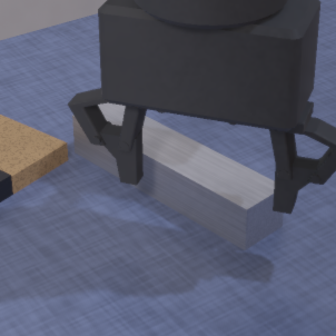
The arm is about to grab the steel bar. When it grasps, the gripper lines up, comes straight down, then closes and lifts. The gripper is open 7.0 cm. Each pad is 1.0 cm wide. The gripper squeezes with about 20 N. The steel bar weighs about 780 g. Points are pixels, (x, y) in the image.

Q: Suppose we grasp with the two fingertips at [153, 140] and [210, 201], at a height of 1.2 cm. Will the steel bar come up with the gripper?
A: No
